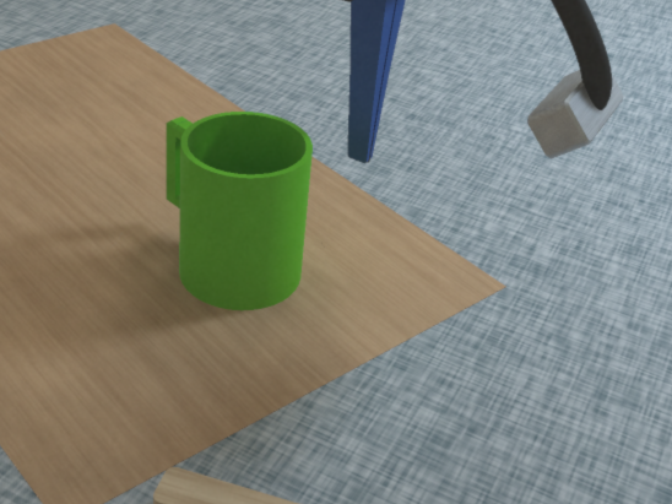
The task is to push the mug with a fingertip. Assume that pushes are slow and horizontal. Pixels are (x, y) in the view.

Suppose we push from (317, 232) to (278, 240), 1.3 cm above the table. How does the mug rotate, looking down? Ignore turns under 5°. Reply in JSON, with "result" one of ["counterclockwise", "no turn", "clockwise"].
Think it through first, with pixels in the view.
In the view, it goes mostly left.
The center of mass is at (235, 213). Projected to the push's height, it's at (234, 248).
The push's line passes through the center of mass.
Pushing left, through the center of mass, slides it with almost no turn.
Answer: {"result": "no turn"}
